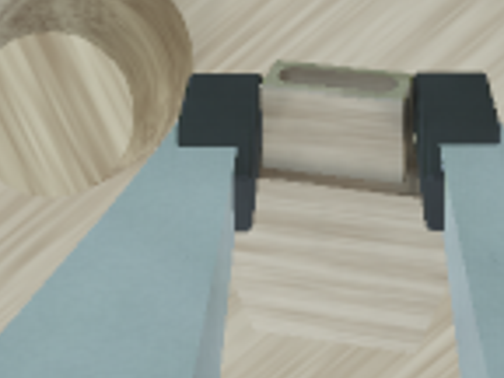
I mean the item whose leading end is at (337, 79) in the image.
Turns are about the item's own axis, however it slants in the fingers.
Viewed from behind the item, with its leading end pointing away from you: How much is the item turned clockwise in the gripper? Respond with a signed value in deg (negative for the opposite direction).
-12

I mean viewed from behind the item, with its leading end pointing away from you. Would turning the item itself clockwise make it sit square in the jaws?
Yes

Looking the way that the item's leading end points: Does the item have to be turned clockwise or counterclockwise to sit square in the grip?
Clockwise
